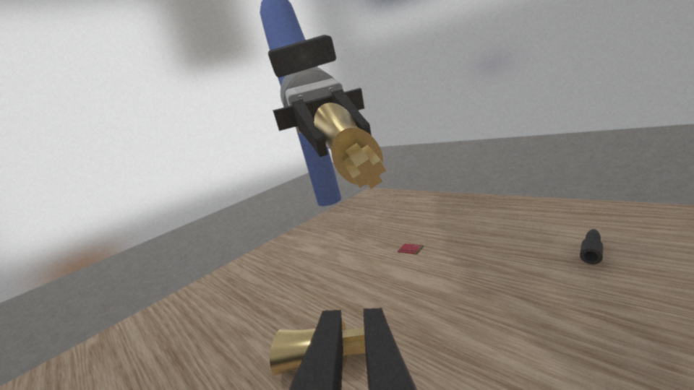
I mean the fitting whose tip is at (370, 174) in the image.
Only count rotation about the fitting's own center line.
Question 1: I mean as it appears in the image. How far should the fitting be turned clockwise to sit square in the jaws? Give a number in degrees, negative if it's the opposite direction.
20
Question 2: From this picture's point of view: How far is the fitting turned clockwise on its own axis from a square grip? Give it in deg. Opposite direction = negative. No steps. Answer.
-20
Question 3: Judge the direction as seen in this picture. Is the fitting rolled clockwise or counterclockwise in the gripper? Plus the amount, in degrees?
20° counterclockwise
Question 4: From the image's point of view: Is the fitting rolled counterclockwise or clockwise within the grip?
Counterclockwise
